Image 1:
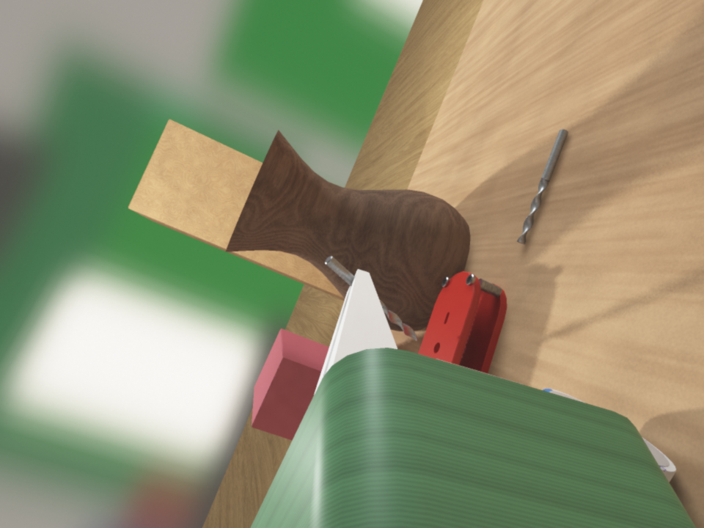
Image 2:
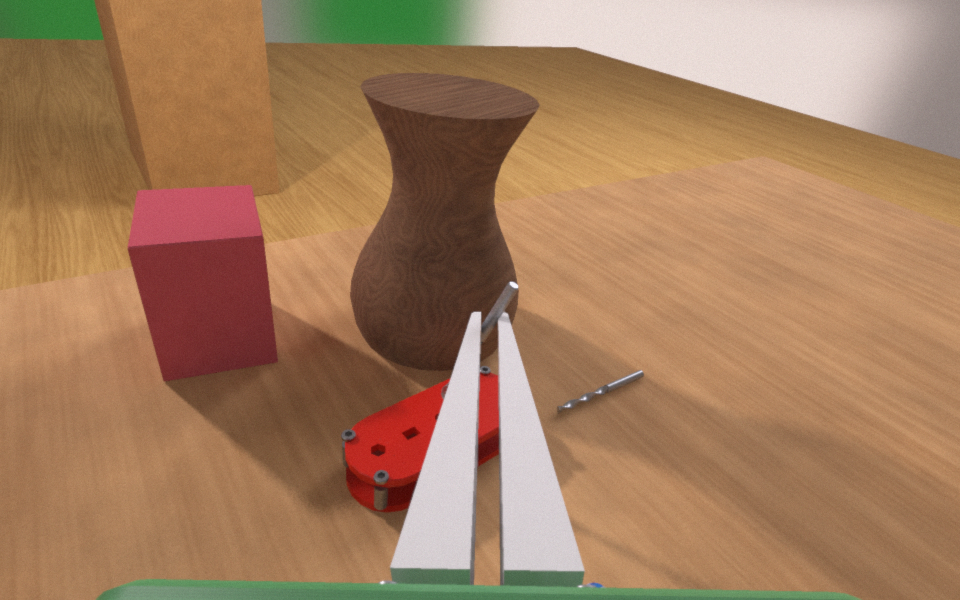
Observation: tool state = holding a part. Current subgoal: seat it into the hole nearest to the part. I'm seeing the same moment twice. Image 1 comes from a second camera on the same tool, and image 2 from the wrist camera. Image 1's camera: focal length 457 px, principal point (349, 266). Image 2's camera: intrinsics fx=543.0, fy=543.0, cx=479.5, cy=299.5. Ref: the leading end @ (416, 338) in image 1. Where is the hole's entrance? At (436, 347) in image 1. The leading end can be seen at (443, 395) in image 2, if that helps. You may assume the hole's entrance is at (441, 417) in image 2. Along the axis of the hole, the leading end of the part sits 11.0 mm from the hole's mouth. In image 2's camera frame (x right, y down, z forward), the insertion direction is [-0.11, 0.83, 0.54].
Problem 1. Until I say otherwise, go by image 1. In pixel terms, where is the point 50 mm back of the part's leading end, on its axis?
(341, 270)

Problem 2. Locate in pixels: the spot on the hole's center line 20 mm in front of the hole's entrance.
(399, 332)

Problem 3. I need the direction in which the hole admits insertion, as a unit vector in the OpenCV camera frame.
[0.89, 0.39, 0.23]

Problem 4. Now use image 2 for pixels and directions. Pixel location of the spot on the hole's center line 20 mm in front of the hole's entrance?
(445, 380)

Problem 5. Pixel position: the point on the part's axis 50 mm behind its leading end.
(503, 301)

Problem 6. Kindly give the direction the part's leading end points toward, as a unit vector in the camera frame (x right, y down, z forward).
[-0.45, 0.74, 0.50]

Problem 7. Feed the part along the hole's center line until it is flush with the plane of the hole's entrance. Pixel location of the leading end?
(441, 415)

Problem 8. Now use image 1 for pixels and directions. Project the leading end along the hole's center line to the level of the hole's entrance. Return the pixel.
(436, 346)

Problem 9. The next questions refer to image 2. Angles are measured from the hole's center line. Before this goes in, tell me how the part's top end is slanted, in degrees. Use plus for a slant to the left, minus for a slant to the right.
-20.3°

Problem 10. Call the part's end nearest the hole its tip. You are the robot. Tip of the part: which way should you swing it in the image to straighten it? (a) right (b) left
a

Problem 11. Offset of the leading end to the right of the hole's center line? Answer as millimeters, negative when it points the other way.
-0.1

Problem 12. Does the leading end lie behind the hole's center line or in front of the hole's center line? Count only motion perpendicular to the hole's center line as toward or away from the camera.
Behind

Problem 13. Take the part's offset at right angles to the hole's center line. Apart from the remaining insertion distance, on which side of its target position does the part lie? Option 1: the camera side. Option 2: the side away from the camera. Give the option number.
2

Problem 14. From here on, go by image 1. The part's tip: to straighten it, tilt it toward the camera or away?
Toward, by 12.4°.

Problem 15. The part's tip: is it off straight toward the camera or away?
Away, by 12.4°.
